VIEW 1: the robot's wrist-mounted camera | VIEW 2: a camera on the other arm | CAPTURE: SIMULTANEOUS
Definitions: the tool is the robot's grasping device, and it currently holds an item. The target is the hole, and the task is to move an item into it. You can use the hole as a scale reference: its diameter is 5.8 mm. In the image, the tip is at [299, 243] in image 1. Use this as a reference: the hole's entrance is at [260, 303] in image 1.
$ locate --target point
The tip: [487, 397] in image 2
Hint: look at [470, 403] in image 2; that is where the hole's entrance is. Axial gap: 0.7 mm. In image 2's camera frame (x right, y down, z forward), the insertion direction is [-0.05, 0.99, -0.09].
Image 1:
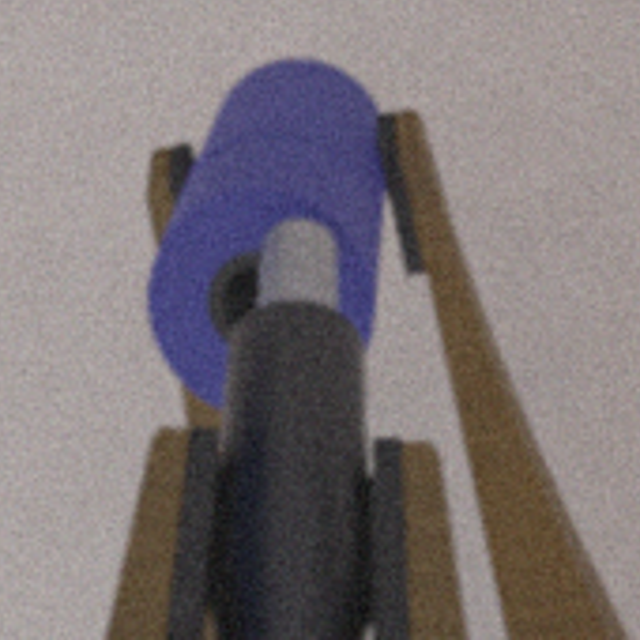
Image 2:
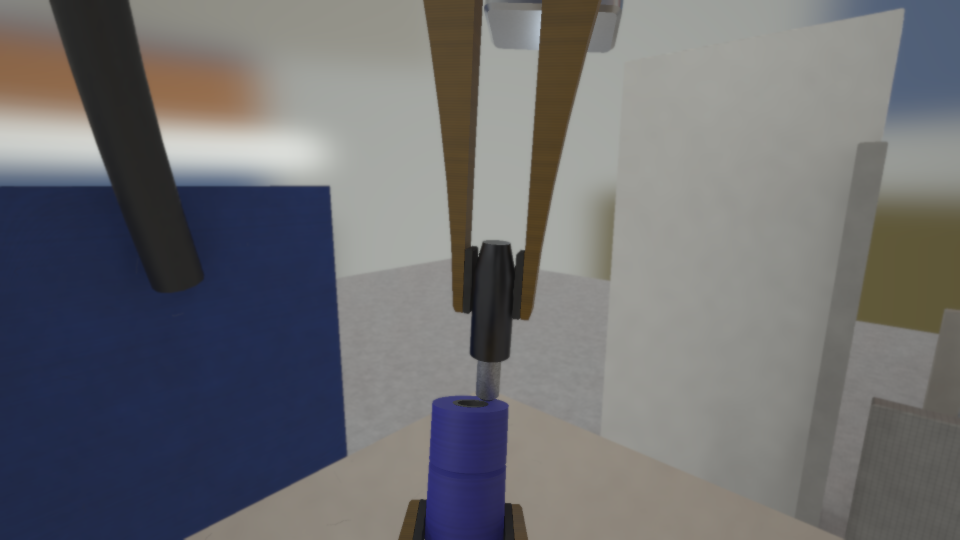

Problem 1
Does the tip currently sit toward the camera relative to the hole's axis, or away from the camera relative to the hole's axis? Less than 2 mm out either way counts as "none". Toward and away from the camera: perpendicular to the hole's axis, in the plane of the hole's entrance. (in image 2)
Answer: away
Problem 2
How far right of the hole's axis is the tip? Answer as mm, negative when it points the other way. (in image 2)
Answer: 4
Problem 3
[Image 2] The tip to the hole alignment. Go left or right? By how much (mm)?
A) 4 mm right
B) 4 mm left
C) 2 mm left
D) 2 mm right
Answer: B
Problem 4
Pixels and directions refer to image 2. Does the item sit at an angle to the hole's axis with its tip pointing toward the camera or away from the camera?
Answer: away
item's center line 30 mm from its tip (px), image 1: [290, 609]
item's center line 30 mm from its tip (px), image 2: [494, 272]
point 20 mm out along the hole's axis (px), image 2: [474, 313]
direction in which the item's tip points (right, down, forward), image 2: [-0.05, 0.97, 0.23]
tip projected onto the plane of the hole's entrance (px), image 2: [487, 400]
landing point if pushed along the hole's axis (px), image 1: [300, 239]
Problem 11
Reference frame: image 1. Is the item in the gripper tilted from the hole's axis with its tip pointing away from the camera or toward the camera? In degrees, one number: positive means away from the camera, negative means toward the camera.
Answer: -17
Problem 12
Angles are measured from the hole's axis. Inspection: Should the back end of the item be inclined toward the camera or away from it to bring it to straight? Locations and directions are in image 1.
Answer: The back end should be inclined 17° toward the camera.
